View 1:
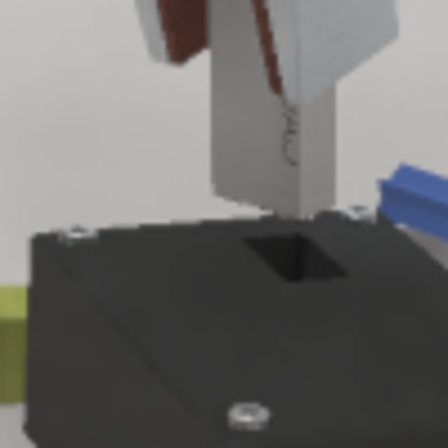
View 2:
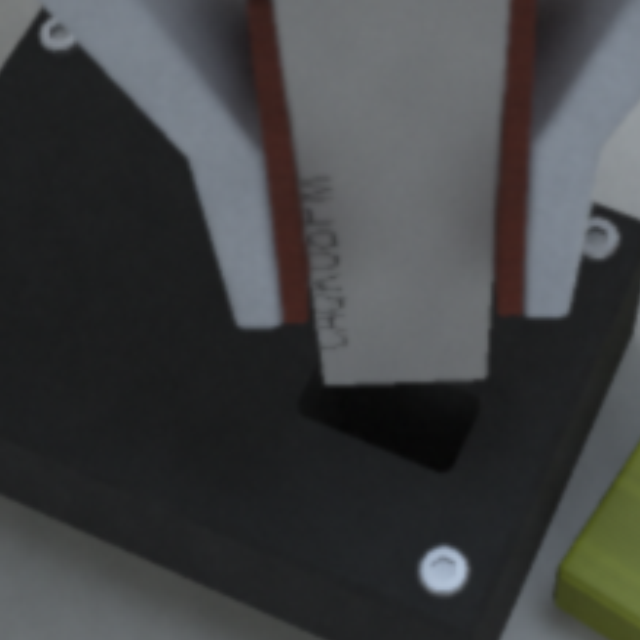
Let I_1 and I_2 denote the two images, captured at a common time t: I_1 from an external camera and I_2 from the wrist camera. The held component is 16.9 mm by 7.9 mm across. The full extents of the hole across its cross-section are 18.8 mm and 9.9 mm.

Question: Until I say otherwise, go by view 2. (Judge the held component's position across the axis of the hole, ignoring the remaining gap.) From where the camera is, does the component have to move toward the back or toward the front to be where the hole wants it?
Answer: front
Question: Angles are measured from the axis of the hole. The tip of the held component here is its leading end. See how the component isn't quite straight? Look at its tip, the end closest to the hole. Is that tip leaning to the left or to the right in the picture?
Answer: Left
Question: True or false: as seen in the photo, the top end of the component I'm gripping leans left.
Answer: False
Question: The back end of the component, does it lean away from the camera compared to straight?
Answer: Yes
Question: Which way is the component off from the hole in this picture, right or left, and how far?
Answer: Right, 2.3 mm
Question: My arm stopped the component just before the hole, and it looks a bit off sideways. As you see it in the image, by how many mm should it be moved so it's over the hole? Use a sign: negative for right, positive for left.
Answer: +2.3 mm
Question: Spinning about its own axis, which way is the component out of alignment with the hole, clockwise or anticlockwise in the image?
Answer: It's out anticlockwise.
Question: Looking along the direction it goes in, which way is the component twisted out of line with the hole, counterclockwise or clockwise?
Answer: It's twisted 26.7° counterclockwise out of line.
